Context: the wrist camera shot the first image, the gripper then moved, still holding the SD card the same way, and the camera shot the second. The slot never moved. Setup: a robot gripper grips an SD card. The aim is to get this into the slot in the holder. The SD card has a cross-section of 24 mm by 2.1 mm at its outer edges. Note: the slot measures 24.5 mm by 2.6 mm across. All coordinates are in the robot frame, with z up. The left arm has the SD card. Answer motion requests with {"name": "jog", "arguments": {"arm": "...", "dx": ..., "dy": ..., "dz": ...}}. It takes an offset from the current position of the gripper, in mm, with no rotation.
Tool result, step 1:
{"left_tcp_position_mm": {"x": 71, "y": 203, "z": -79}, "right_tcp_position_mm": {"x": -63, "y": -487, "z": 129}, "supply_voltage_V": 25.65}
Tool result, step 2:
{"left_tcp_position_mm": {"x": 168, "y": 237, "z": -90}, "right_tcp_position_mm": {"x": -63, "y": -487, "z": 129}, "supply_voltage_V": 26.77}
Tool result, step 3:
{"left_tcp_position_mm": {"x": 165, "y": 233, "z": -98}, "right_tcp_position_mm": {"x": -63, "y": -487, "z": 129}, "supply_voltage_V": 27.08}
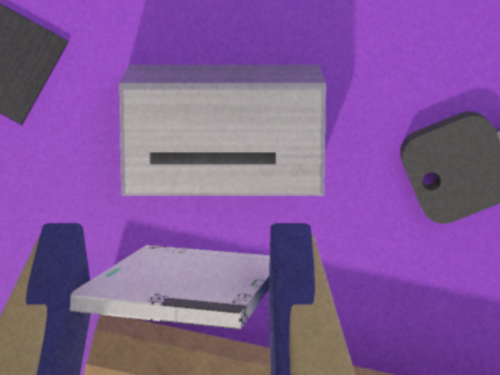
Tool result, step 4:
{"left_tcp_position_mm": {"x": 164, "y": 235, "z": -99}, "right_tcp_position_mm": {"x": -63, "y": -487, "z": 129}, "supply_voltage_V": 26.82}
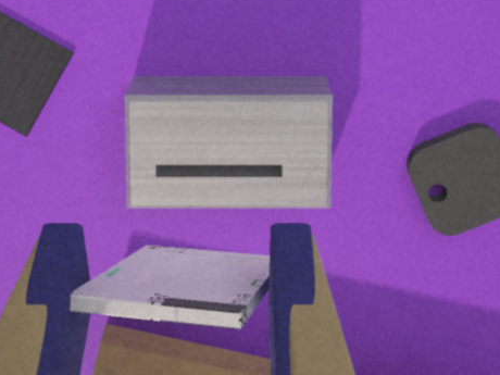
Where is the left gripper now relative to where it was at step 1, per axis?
{"x": 93, "y": 32, "z": -20}
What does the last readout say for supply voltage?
26.82 V
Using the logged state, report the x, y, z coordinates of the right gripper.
{"x": -63, "y": -487, "z": 129}
